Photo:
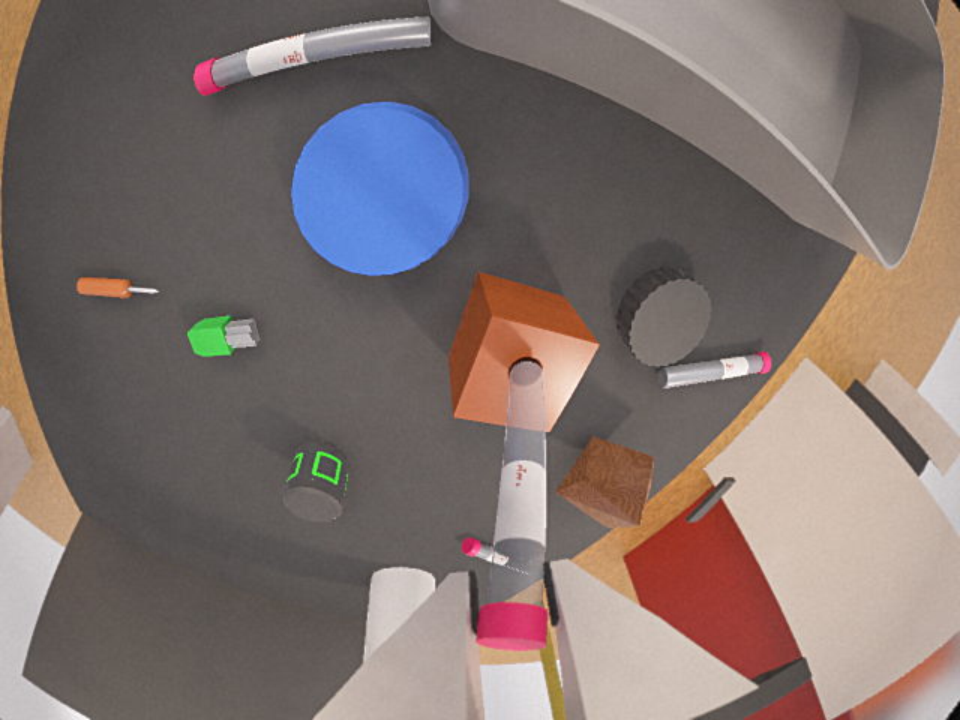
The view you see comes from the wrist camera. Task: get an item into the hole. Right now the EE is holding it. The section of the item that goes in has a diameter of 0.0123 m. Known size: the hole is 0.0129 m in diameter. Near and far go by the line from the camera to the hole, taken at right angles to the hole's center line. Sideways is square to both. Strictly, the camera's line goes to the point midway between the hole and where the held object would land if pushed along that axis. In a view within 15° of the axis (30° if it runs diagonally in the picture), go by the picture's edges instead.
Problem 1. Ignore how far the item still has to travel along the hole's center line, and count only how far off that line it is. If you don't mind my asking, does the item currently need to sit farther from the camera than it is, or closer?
farther
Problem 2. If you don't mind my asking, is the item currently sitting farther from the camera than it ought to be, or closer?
closer
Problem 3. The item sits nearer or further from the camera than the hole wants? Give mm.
Nearer, 2 mm.
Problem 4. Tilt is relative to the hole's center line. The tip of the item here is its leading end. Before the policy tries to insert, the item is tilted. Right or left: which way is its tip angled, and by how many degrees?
Right, 12.9 degrees
